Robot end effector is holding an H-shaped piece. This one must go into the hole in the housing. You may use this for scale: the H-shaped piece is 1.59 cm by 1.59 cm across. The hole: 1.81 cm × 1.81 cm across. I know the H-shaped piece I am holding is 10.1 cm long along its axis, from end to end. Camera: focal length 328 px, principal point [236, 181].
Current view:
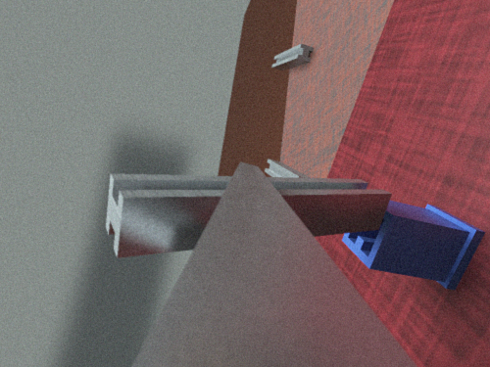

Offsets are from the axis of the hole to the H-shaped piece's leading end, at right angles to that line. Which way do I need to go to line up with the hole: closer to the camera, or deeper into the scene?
Deeper into the scene.
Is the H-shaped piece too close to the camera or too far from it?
Too close
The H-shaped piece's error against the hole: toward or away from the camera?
Toward
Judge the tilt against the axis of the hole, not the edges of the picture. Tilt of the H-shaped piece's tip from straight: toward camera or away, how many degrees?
Away, 19°
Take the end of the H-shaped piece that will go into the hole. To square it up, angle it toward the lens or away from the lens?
Toward the lens
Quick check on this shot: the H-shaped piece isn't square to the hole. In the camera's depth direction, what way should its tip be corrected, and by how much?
Toward the camera, 19°
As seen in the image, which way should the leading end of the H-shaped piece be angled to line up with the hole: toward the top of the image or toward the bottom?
bottom
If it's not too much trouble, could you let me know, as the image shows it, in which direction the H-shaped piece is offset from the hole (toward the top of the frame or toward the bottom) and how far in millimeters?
Toward the top of the frame, 11.0 mm
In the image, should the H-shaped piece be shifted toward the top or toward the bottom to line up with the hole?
Toward the bottom
